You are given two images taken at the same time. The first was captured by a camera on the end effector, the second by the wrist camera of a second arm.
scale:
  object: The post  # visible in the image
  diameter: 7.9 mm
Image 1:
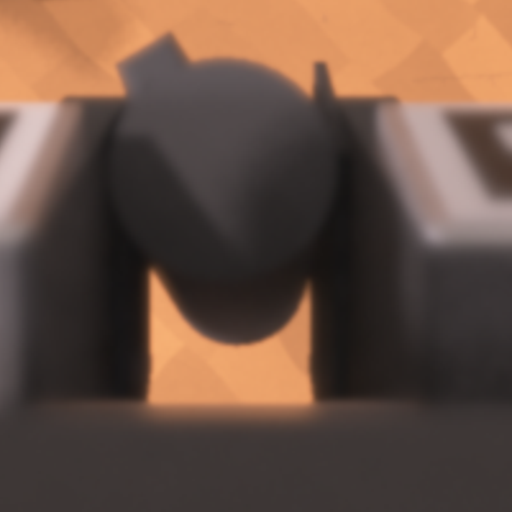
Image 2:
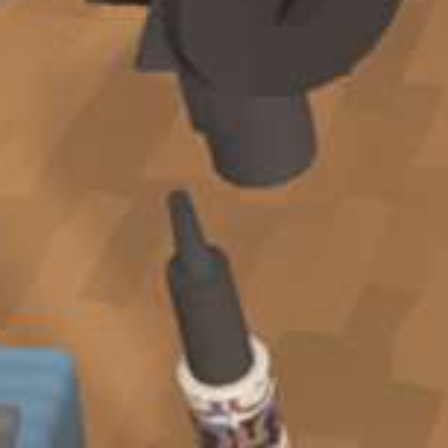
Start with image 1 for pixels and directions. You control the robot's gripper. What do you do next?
Move the held component 0.0107 m up in the image. Then guide it straight on.
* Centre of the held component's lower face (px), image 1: [237, 276]
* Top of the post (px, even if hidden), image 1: [231, 151]
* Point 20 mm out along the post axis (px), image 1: [232, 103]
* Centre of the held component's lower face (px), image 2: [265, 153]
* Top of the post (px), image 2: [178, 197]
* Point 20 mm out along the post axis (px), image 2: [138, 49]
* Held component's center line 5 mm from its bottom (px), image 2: [257, 119]
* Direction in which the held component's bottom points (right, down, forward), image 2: [0.10, 0.66, 0.75]
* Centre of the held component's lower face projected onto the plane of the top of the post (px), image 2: [265, 155]
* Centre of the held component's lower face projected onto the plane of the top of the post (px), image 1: [237, 276]
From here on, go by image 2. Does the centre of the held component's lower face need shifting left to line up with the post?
Yes
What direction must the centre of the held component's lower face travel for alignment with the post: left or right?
Left
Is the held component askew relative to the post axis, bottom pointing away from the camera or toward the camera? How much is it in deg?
1.8 deg away
